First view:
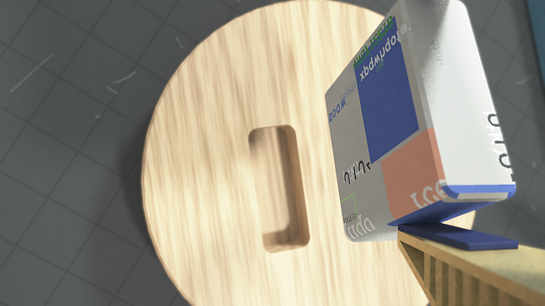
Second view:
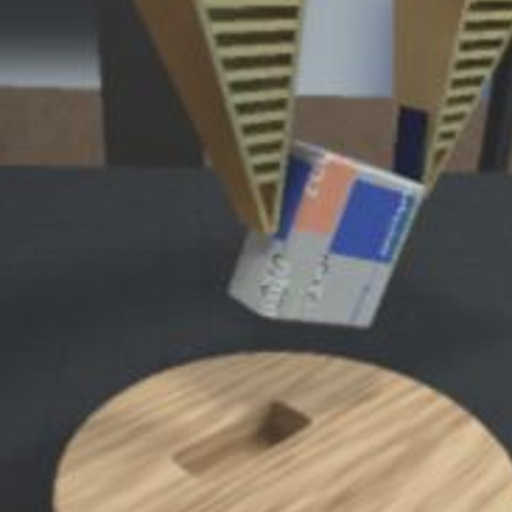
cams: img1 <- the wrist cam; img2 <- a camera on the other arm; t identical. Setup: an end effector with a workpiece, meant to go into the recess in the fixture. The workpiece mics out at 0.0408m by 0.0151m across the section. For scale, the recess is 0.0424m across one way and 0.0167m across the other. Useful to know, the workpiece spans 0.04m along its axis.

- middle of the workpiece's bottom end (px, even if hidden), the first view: [360, 162]
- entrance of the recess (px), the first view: [279, 188]
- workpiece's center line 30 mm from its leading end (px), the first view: [426, 110]
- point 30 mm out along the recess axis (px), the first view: [308, 195]
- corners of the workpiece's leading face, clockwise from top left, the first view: [325, 92], [371, 95], [397, 237], [347, 240]
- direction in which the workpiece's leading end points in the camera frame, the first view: [-0.27, 0.35, 0.90]
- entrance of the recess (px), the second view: [244, 438]
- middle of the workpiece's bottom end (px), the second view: [301, 311]
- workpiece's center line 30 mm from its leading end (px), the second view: [343, 200]
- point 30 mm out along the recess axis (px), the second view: [247, 345]
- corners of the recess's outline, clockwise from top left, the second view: [166, 457], [275, 398], [317, 421], [208, 486]
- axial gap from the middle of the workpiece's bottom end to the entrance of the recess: 41.6 mm
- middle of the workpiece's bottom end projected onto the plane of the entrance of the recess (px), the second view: [292, 445]
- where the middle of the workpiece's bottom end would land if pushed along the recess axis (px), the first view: [308, 161]

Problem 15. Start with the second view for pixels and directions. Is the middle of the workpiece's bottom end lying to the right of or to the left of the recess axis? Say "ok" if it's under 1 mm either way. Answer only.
right

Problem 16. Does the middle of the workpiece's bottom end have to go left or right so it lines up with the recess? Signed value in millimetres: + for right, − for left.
-13.4

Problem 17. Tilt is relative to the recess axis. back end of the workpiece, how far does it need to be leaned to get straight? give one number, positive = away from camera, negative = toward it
-11°

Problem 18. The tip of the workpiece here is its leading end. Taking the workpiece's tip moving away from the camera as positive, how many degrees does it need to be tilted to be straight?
11°

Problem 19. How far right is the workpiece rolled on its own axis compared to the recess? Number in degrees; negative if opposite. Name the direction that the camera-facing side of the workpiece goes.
-8

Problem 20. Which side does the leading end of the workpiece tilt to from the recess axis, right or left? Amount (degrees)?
left, 17 deg

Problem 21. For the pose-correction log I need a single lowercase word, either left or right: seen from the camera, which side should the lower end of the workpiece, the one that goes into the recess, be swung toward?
right

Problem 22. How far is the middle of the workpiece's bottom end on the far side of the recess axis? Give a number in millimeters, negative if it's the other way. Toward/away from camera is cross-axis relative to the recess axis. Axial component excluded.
-2.0
